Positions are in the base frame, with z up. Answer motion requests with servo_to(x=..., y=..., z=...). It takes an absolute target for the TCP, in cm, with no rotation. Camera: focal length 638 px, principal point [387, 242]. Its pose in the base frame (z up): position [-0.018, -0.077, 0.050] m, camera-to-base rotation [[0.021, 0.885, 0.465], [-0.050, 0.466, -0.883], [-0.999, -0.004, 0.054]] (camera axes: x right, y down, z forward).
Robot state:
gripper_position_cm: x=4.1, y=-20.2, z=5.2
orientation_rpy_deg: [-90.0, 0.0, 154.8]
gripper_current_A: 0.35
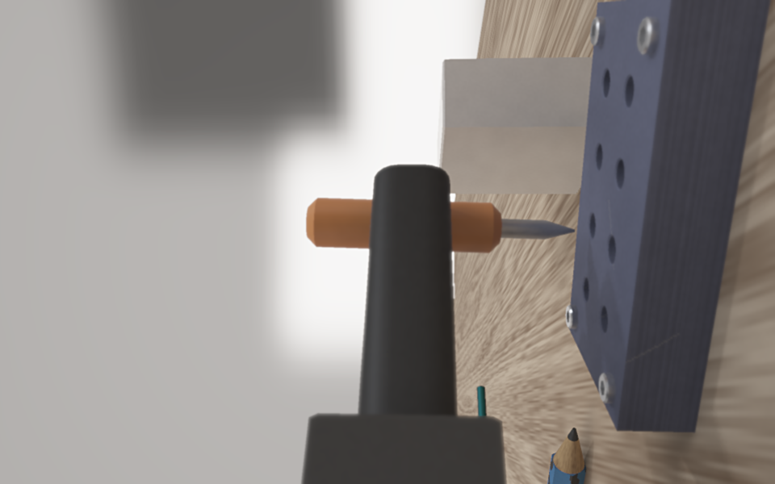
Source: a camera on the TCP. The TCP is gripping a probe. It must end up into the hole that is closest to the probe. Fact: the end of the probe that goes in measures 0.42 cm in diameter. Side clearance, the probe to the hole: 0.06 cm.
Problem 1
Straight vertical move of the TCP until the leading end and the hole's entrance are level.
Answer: servo_to(x=4.1, y=-20.2, z=4.9)

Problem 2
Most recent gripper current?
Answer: 0.35 A
